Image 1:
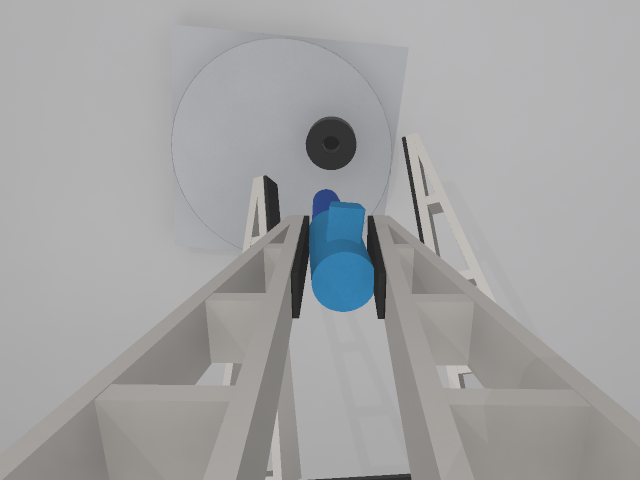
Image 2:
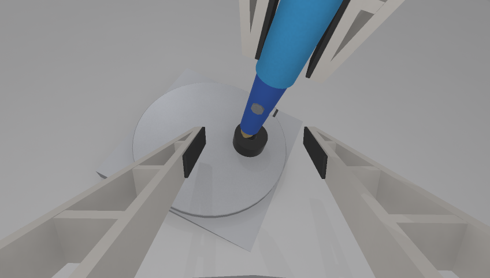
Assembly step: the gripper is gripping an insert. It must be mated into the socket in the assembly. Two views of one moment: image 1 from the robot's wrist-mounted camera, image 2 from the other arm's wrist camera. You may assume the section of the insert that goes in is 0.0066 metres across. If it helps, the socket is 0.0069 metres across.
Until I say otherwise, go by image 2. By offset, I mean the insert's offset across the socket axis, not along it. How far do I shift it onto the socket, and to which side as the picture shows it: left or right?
3 mm to the right
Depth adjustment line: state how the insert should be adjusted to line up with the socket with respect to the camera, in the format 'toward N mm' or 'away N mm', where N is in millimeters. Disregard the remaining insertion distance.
away 15 mm
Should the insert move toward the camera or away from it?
away
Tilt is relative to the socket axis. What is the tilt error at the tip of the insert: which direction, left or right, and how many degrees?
Left, 5°
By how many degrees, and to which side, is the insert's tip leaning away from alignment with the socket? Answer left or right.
5 degrees, left
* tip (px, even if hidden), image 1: [324, 196]
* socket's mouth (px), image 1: [331, 145]
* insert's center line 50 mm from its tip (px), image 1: [334, 240]
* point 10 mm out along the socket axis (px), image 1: [330, 149]
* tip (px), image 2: [245, 135]
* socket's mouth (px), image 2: [251, 134]
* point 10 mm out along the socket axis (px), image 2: [254, 125]
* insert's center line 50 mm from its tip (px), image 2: [281, 61]
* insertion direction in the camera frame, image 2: [-0.16, 0.51, 0.85]
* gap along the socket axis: 2.1 cm
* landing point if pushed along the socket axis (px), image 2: [239, 154]
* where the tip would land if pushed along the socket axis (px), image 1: [325, 182]
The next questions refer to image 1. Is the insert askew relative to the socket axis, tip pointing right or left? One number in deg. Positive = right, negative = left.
-5
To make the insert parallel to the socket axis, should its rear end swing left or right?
left
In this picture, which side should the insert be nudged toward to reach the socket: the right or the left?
It should be nudged toward the right.
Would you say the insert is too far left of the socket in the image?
Yes
